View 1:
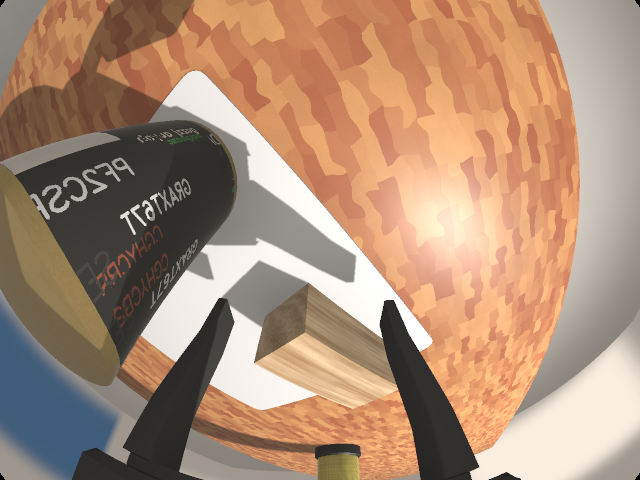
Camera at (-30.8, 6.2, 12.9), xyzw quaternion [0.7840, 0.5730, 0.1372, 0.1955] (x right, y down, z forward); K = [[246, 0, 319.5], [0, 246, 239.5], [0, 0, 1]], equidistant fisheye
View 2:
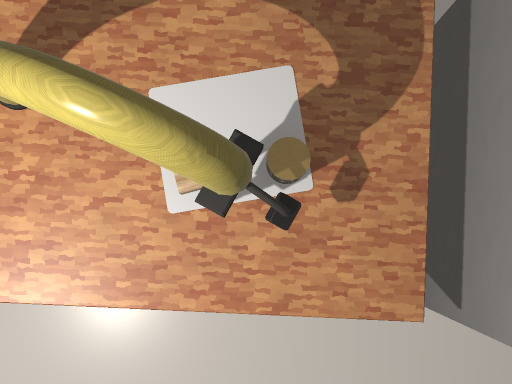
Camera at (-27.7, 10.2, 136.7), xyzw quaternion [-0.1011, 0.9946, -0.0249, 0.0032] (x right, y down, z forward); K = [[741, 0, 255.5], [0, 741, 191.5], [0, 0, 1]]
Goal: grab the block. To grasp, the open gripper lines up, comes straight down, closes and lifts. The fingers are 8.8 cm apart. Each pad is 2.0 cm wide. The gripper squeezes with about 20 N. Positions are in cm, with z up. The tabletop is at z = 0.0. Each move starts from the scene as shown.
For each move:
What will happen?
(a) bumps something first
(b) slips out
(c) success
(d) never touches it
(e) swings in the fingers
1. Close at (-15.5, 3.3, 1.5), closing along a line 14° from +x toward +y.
a
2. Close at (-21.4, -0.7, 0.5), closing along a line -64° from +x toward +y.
a
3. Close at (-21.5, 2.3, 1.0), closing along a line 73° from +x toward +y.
b
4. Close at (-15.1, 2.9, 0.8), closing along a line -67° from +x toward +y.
c
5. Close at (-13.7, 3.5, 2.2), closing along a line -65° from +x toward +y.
c
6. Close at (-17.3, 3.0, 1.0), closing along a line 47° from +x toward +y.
a
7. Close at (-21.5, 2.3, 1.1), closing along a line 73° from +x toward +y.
b
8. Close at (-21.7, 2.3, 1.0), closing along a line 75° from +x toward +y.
b
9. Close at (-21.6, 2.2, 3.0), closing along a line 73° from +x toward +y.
b
